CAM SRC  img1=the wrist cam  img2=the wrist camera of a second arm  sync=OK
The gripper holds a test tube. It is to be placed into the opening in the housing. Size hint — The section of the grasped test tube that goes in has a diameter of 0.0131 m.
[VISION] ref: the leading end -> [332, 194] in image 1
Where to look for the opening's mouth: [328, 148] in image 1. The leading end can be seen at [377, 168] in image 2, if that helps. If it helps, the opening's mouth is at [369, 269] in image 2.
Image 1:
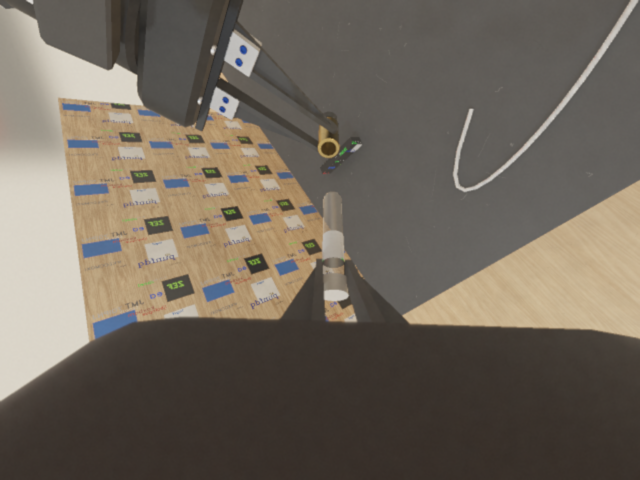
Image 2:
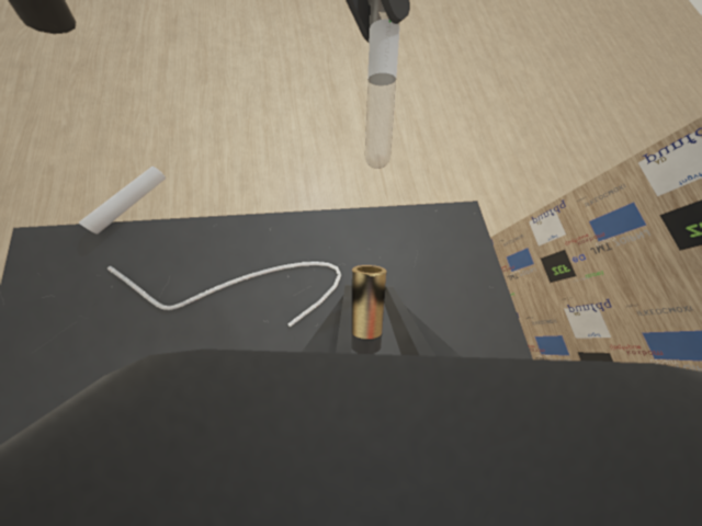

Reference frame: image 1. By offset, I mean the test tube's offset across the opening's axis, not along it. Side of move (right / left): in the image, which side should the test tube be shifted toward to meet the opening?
Left
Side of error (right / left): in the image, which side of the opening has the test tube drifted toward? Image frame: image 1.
Right
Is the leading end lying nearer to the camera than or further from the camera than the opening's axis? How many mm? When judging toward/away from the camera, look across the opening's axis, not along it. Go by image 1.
Further, 4.2 mm
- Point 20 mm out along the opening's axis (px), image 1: [328, 163]
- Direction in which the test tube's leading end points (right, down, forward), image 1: [0.02, -0.82, 0.58]
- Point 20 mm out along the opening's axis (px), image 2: [371, 232]
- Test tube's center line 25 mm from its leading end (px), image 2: [380, 113]
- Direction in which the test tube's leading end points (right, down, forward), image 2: [-0.03, 0.97, 0.25]
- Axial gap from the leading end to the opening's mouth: 51.5 mm
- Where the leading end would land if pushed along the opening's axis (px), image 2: [371, 267]
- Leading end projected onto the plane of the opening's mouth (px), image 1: [331, 153]
